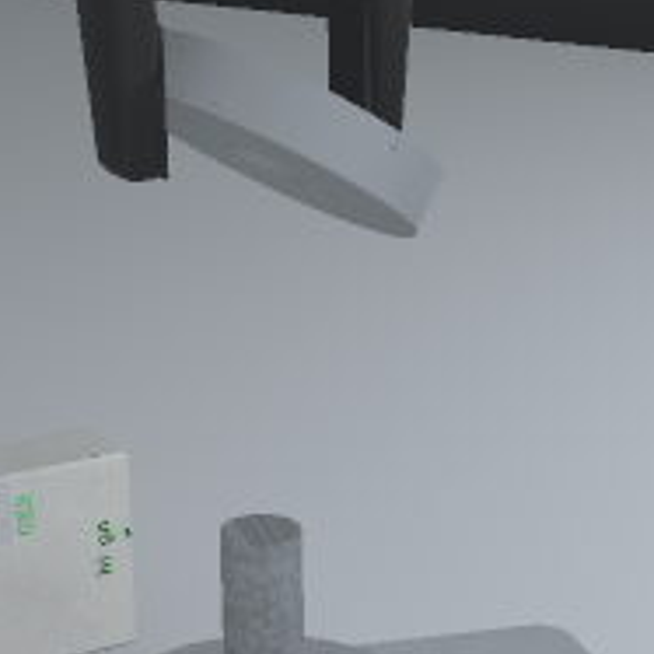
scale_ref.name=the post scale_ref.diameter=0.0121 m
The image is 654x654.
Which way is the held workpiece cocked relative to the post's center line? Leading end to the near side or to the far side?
near side
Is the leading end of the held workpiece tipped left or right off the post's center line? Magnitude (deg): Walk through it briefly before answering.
Leading end at (266, 164)
10 mm back along its center line: (297, 101)
If it were straight, that would be at (264, 95)
The difference has a component of 33.2 px right
At about 7.11 px/mm, that's 33.2 / 7.11 = 4.7 mm
Its top leans asin(4.7 / 10) = 28° that way, so its leading end points left
Answer: 28° left
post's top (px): (260, 529)
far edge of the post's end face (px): (260, 514)
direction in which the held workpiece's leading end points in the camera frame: [-0.45, 0.89, -0.09]
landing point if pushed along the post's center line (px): (276, 527)
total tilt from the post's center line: 34°
